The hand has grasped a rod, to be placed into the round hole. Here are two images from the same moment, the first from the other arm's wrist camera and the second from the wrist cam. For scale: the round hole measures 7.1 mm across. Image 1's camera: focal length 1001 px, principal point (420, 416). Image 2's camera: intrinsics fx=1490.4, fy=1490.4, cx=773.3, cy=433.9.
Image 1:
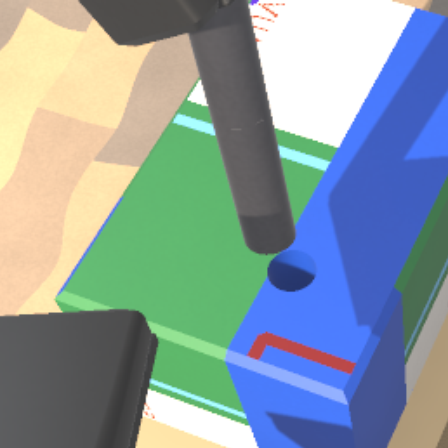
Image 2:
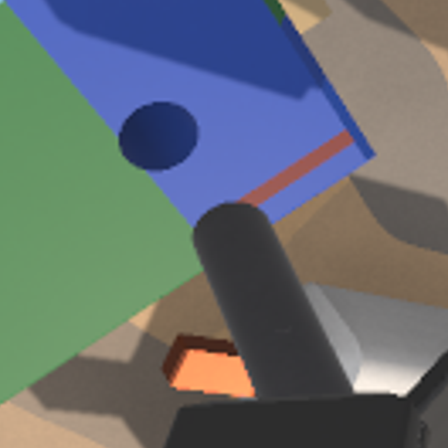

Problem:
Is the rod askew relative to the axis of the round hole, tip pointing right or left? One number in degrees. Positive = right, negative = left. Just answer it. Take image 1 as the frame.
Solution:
0
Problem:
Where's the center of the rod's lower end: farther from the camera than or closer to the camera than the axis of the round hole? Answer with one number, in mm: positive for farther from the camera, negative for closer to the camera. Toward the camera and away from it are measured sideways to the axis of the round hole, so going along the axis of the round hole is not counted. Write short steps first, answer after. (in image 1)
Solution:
Image 1: tip at (270, 235), round hole at (291, 270)
Image 2: tip at (233, 235), round hole at (159, 136)
Let g be the gap along the axis, d the offset away from image 1's camera, and s the offset to the right in image 1
s ≈ -1.8 mm
In image 1 it looks 4.9 mm out along the axis: 0.57 g + 0.82 d + 0.01 s = 4.9
In image 2 it looks 10.0 mm out along the axis: 0.57 g - 0.64 d - 0.52 s = 10.0
Solving: g = 12.7 mm, d = -2.8 mm
Answer: -2.8
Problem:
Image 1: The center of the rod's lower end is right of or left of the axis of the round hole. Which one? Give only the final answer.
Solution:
left
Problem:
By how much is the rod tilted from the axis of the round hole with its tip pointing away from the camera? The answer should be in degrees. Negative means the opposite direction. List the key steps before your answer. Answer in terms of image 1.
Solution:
Tip at (270, 235)
30 mm back along its center line: (221, 31)
If it were straight, that would be at (228, 61)
The difference has a component of 32.9 px farther from the camera
At about 7.14 px/mm, that's 32.9 / 7.14 = 4.6 mm
Its back end leans asin(4.6 / 30) = 9° that way, so its tip points closer to the camera
Answer: -9
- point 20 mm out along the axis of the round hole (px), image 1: (272, 180)
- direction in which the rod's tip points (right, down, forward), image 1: [0.05, 0.56, 0.83]
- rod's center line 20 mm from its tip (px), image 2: (291, 364)
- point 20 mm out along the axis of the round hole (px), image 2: (243, 258)
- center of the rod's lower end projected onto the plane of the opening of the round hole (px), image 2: (180, 161)
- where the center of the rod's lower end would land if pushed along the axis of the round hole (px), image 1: (283, 289)
